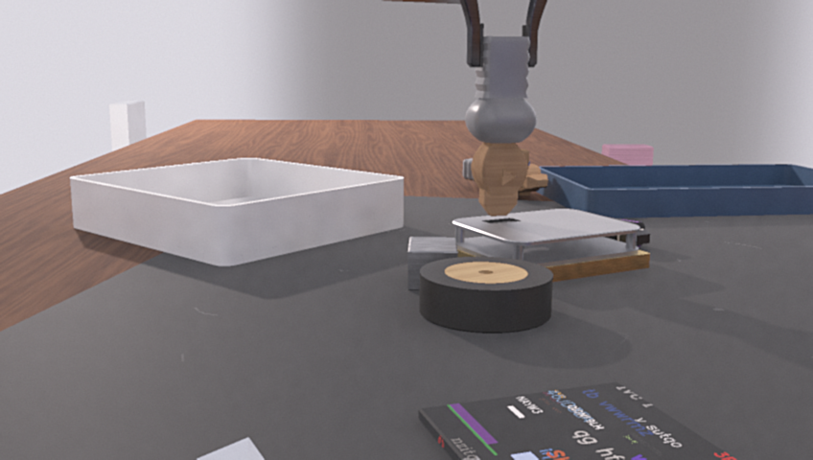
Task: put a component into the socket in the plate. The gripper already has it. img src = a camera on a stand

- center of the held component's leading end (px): (497, 215)
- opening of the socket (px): (501, 220)
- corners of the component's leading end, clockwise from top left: (488, 214), (504, 214), (507, 215), (491, 216)
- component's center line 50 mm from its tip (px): (500, 118)
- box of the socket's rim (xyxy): [480, 217, 522, 224]
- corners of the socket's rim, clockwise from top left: (480, 220), (510, 217), (522, 220), (491, 224)
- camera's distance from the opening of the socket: 43.1 cm
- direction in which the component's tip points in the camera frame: [-0.01, 0.98, 0.20]
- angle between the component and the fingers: 1 degree
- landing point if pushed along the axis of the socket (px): (497, 219)
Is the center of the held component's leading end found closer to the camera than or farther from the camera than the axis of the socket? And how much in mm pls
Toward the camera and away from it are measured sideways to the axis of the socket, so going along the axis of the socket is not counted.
Unclear from this view: probably between 6.0 mm closer and 6.0 mm farther. A closer look or another angle would help.
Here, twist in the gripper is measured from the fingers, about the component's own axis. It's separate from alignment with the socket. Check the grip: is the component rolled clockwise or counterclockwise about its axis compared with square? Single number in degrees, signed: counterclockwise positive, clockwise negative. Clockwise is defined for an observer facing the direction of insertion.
-12
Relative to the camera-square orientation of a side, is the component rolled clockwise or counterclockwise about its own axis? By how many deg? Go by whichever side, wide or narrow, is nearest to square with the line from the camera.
counterclockwise, 21 degrees
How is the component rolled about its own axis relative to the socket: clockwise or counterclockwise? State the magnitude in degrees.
clockwise, 14 degrees
